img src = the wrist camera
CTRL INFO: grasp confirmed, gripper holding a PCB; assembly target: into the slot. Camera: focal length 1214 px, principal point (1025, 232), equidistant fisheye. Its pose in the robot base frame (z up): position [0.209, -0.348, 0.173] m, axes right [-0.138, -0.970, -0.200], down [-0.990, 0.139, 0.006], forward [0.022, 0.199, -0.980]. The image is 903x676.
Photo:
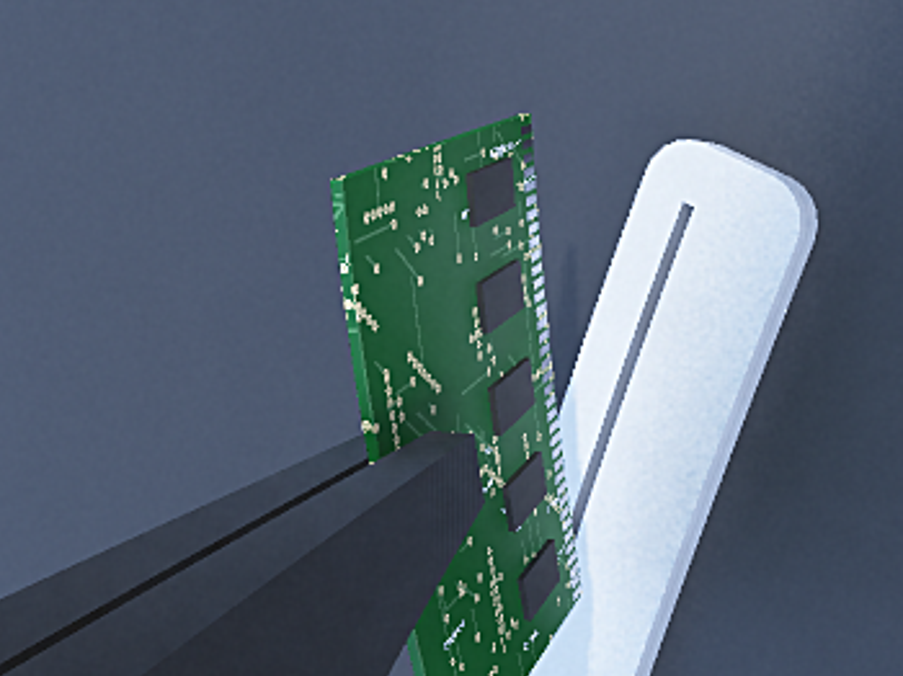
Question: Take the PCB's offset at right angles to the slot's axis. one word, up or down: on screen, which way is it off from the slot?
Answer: up
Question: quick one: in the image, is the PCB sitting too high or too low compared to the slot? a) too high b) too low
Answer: a
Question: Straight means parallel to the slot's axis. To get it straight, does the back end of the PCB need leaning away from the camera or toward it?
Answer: Away from the camera
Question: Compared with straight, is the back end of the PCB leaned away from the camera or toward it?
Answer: Toward the camera
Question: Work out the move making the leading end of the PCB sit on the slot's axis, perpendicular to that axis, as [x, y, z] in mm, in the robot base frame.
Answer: [-10.6, 0.5, 0.0]
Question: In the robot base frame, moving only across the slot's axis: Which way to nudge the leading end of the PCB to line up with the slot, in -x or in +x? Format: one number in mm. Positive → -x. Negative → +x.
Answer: +10.6
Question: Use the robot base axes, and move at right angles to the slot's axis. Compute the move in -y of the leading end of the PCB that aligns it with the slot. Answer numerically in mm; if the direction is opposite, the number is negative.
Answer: -0.5
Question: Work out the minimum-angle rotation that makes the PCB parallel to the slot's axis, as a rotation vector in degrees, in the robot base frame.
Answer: [-9, 14, 0]
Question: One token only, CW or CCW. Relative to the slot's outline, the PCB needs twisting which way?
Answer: CW
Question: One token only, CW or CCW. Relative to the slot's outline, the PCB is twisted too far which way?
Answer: CCW
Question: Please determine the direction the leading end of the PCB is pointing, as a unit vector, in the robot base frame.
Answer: [0.24, 0.16, -0.96]
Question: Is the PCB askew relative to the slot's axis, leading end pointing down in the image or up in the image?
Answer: up
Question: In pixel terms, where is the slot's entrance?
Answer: (608, 424)
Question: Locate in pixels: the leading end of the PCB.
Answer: (547, 368)
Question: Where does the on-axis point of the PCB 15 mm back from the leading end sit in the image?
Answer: (508, 403)
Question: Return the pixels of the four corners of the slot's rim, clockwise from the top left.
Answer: (680, 208), (691, 213), (551, 616), (541, 610)
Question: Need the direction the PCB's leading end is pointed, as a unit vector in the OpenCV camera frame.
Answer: [0.00, -0.22, 0.98]
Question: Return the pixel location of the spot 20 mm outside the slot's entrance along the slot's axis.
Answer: (539, 444)
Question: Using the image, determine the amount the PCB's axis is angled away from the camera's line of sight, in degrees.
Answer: 29
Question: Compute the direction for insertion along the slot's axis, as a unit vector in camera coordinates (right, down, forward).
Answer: [0.20, -0.01, 0.98]
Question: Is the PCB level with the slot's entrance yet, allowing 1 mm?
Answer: no
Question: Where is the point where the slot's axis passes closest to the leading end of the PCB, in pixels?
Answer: (555, 439)
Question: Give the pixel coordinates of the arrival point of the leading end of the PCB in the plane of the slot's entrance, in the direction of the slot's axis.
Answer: (601, 358)
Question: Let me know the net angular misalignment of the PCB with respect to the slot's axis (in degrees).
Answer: 17
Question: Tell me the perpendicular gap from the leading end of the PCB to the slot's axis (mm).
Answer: 10.6
